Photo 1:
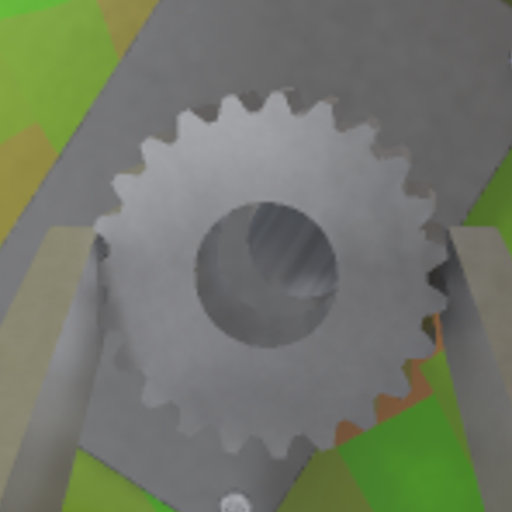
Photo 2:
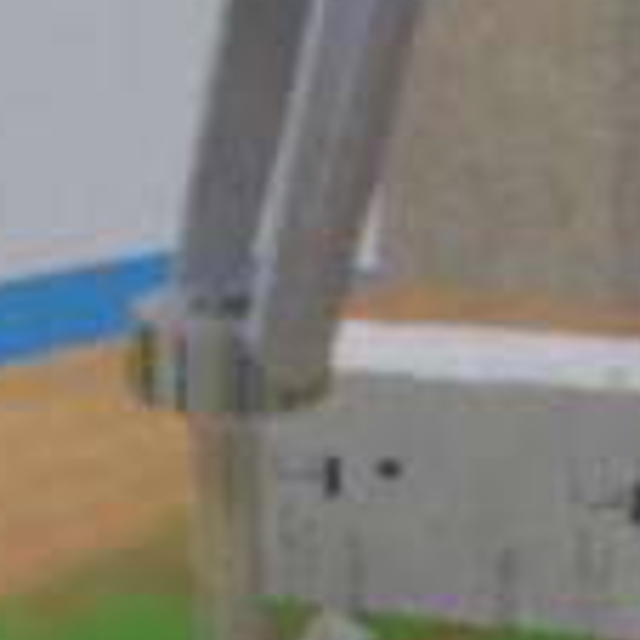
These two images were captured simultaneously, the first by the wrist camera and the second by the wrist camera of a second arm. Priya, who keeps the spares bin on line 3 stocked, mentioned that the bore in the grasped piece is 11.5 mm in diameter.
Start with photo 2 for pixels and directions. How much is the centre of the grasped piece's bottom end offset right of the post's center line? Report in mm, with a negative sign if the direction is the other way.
0.9
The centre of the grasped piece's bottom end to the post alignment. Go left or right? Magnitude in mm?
0.9 mm left
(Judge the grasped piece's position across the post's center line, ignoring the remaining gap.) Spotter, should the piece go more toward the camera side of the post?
No
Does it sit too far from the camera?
No.
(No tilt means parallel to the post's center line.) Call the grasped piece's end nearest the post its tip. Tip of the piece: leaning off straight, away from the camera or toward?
Away
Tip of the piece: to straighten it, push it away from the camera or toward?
Toward
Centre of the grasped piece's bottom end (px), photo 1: [282, 250]
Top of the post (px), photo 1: [305, 239]
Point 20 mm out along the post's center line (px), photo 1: [312, 284]
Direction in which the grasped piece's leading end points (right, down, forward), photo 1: [0.12, 0.01, 0.99]
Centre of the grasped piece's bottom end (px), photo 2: [229, 385]
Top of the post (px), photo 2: [224, 416]
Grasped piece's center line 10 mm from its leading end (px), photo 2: [229, 317]
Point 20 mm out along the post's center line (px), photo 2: [220, 277]
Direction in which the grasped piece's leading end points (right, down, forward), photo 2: [-0.01, 0.88, 0.47]
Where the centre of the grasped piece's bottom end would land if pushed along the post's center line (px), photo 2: [230, 419]
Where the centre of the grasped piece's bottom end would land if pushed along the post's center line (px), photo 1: [281, 241]
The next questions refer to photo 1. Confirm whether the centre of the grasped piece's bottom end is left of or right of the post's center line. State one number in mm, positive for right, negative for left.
-2.2
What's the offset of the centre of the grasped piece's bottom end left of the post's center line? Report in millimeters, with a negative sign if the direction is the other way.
2.2
